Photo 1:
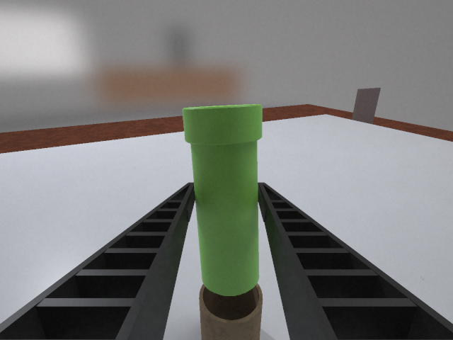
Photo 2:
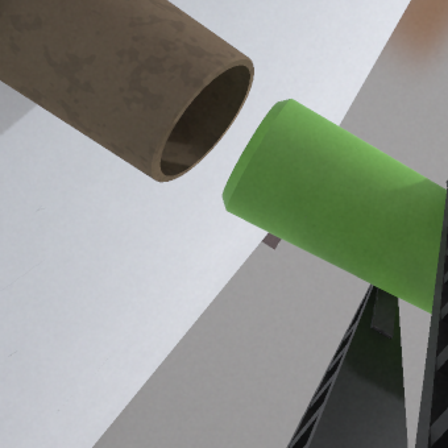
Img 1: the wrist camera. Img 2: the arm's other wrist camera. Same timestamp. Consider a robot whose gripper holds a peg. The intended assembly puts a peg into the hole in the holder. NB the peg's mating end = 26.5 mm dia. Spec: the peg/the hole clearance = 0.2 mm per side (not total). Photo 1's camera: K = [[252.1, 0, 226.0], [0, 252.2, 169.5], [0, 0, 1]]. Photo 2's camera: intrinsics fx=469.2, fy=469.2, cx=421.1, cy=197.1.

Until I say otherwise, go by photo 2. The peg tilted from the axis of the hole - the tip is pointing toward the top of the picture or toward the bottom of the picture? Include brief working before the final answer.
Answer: Tip at (251, 149)
30 mm back along its center line: (377, 218)
If it were straight, that would be at (372, 231)
The difference has a component of 13.8 px toward the top of the picture
At about 4.64 px/mm, that's 13.8 / 4.64 = 3.0 mm
Its tail end leans asin(3.0 / 30) = 6° that way, so its tip points toward the bottom of the picture
Answer: down

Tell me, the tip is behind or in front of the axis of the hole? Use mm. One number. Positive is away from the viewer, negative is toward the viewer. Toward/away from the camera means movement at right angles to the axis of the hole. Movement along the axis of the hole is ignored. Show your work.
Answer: Photo 2: tip at (251, 149), hole at (208, 121)
Photo 1: tip at (230, 278), hole at (230, 293)
Let g be the gap along the axis, d the offset away from photo 2's camera, and s the offset downward in photo 2
s ≈ -0.1 mm
In photo 2 it looks 9.5 mm out along the axis: 0.95 g + 0.3 d = 9.5
In photo 1 it looks 6.4 mm out along the axis: 0.65 g + 0.71 d - 0.28 s = 6.4
Solving: g = 10.1 mm, d = -0.3 mm
Answer: -0.3

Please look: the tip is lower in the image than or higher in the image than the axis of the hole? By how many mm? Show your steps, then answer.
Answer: Tip at (251, 149), hole at (208, 121)
Gap along the axis ≈ 9.9 mm
Pushed straight in, it lands at (208, 120)
Its miss has a component of 0.7 px toward the top of the picture
Scale that way ≈ 5.0 px/mm
Offset = 0.7 / 5.0 = 0.1 mm
Answer: 0.1 mm higher

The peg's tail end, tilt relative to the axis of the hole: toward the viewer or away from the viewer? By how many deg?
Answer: 7° away
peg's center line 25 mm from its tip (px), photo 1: (228, 229)
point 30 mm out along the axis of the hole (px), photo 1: (231, 243)
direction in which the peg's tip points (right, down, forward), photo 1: [0.05, 0.97, 0.26]
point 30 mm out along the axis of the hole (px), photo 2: (333, 205)
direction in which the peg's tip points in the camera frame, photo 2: [-0.84, -0.48, -0.25]
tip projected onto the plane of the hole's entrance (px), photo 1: (230, 293)

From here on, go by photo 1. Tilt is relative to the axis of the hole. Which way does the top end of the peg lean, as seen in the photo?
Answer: Left
